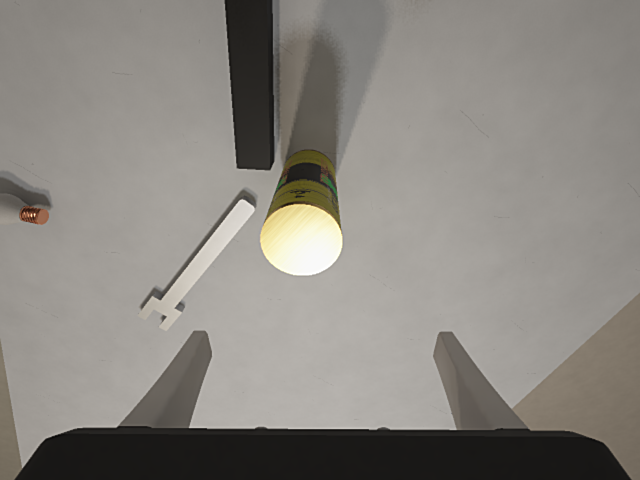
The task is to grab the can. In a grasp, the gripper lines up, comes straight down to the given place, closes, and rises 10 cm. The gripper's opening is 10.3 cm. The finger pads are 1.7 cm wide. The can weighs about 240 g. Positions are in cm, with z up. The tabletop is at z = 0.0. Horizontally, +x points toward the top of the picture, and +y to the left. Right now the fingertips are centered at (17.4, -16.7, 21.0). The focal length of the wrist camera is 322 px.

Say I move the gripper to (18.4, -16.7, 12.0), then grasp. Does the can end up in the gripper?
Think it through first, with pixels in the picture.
Open fingertips: (247, 229) and (397, 229)
Their height above the table: 12.0 cm
Way in: clear.
The fingers overlap it by 1.4 cm from their tips.
Width at the pads: 5.3 cm
Once gripped, the pads press on it head-on.
Weight: about 240 g
Center of mass: (306, 201), 0.2 cm horizontally from the middle of where it's gripped
The pads can hold that.
Answer: Yes.

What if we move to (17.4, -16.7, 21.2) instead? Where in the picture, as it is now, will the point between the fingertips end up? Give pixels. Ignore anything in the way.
(322, 345)

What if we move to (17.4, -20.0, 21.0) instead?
(393, 344)

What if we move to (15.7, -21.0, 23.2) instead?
(423, 410)

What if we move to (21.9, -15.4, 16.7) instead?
(296, 213)
